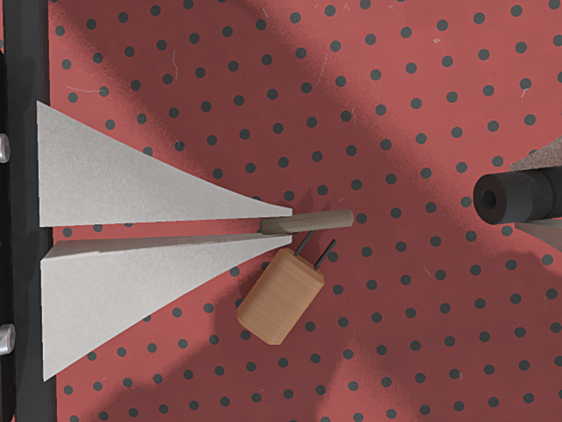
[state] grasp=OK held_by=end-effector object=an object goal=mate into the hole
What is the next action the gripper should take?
Shift the object 1 mm up in the image and 5 mm away from the camera. Then guide it straight in.
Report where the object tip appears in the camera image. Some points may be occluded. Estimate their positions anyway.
(352, 217)
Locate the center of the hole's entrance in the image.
(488, 199)
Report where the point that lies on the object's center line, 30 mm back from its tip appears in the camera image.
(260, 226)
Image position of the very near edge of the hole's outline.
(495, 198)
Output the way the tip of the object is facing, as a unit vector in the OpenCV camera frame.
[0.99, -0.11, -0.04]
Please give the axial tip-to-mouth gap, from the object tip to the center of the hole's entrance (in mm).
47 mm
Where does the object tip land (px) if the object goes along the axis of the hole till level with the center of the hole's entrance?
(499, 200)
